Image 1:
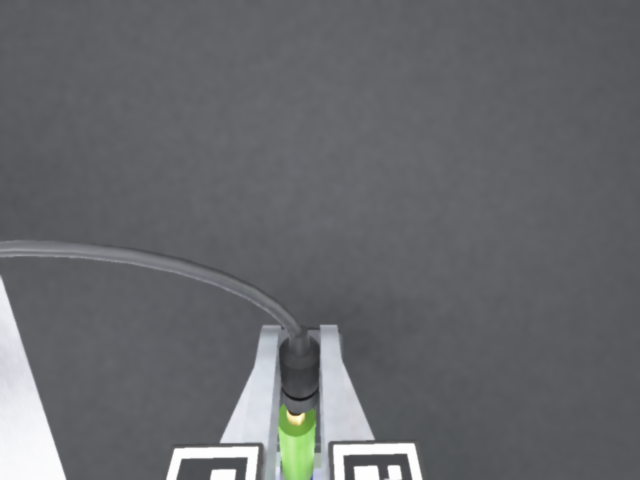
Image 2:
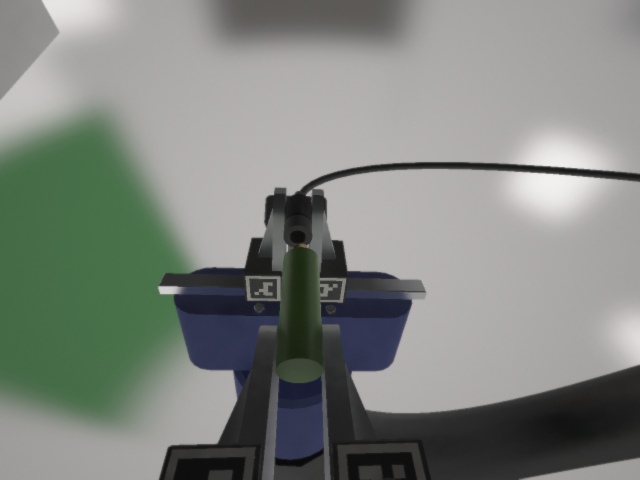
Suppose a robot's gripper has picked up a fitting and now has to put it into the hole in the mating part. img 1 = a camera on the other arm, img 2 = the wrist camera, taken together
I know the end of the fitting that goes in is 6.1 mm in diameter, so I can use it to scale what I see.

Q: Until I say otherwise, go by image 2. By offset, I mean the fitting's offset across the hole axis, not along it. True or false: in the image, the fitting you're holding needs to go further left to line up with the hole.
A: True
